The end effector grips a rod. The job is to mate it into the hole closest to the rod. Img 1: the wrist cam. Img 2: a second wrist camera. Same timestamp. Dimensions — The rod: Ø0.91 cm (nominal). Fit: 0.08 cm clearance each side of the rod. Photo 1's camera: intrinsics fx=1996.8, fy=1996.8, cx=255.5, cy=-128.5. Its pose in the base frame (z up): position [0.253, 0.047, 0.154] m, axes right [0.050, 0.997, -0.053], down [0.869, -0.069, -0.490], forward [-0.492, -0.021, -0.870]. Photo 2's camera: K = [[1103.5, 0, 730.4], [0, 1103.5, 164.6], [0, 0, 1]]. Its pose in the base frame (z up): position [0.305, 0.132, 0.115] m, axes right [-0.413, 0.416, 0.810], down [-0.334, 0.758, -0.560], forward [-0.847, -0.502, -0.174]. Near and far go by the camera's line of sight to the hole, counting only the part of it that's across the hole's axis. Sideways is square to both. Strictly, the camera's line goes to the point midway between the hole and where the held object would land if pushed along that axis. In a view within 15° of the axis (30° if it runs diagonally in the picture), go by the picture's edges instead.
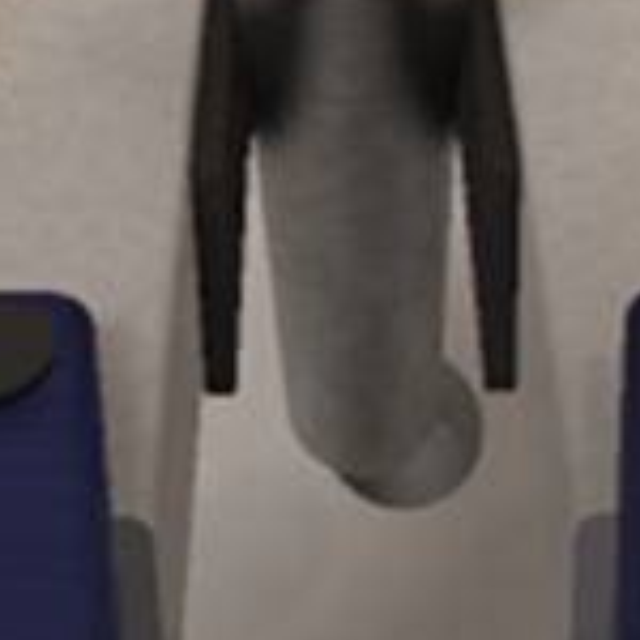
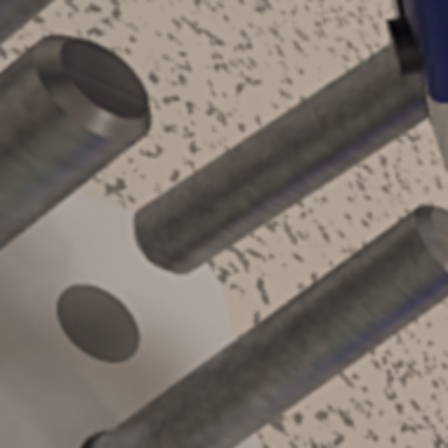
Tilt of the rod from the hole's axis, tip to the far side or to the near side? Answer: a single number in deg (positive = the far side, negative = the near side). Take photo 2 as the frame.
-3.5

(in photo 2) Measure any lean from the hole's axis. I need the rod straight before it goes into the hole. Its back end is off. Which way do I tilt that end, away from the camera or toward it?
Toward the camera.

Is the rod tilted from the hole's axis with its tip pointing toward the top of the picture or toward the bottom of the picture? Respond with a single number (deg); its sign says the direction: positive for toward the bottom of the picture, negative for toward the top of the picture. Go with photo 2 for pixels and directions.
-3.7

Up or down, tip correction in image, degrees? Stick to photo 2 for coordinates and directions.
Down 3.7°
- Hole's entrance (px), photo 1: [401, 425]
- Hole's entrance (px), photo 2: [99, 322]
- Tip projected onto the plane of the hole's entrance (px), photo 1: [363, 452]
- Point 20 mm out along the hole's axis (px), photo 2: [226, 227]
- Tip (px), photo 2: [157, 245]
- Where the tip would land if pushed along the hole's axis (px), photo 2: [84, 301]
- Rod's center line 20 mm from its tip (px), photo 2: [300, 152]
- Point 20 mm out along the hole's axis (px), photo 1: [405, 337]
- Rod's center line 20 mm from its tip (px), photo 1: [358, 271]
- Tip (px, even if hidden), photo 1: [362, 406]
